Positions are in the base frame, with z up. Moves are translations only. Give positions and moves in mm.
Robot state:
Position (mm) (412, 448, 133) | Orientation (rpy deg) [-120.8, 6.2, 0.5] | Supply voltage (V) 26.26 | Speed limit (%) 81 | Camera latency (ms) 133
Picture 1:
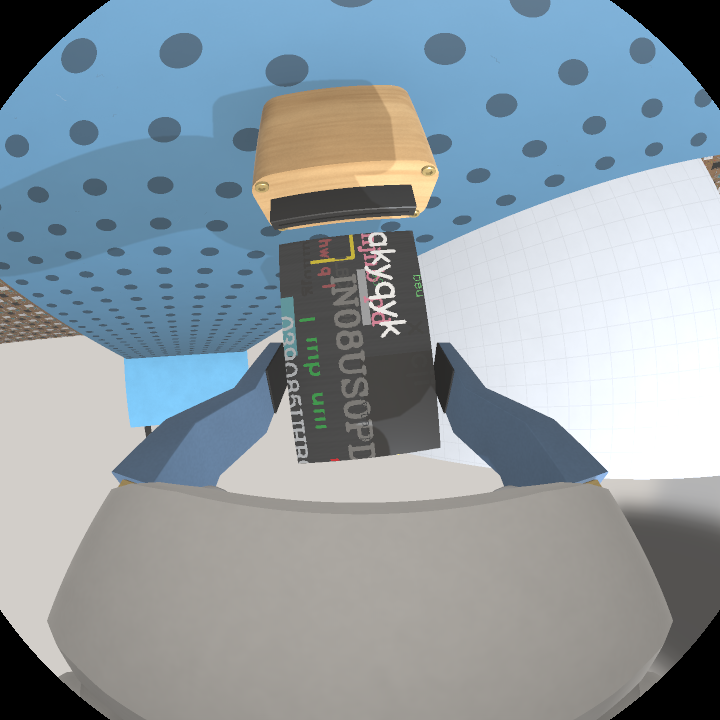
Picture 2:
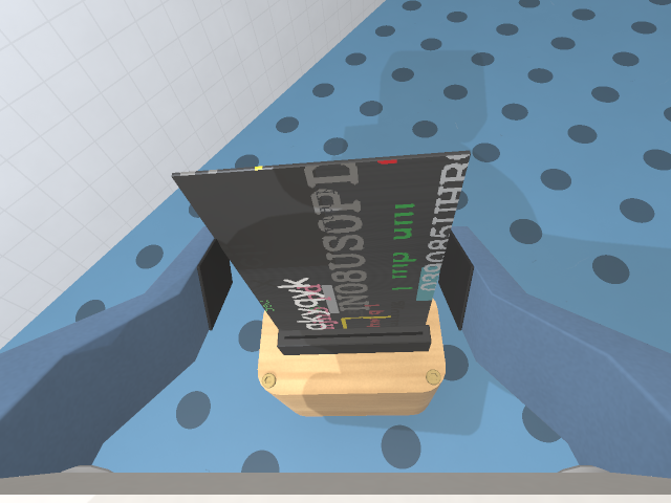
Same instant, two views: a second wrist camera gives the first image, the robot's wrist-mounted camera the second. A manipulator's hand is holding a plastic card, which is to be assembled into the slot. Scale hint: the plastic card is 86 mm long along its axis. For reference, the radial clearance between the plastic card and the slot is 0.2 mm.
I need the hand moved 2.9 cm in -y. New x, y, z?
(412, 419, 133)
